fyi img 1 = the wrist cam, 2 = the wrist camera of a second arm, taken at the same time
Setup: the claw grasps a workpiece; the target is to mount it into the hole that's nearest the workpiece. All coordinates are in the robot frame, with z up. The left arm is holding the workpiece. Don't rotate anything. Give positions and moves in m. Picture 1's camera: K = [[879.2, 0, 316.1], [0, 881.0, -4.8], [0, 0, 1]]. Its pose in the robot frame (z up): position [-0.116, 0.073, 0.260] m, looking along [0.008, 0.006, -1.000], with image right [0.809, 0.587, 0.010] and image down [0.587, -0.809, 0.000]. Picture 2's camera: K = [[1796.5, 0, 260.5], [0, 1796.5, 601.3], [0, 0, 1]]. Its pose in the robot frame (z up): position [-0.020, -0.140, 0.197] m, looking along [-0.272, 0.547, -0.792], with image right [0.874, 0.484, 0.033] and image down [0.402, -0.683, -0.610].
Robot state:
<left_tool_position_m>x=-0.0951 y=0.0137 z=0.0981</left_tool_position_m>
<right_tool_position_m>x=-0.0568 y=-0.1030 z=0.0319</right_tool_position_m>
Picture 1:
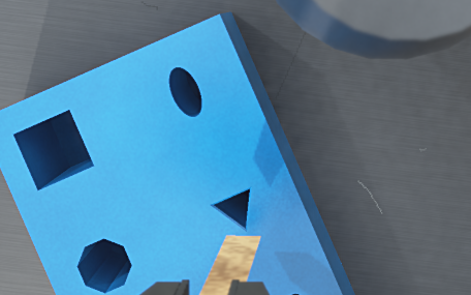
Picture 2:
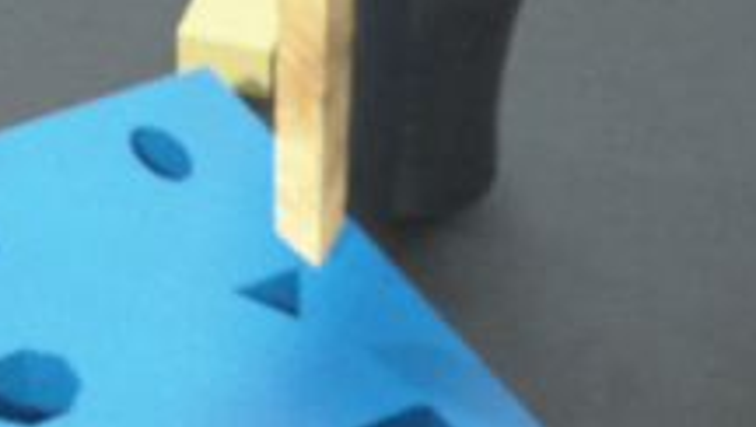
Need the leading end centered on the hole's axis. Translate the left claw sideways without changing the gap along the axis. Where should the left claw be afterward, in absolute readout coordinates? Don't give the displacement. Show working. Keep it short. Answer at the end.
Now at x=-0.0951 y=0.0137 z=0.0981
Move by x=-0.0058 y=0.0031 z=0.0000
x: -0.0951 - 0.0058 = -0.1009
y: 0.0137 + 0.0031 = 0.0168
z: 0.0981 + 0.0000 = 0.0981
=> x=-0.1009 y=0.0168 z=0.0981
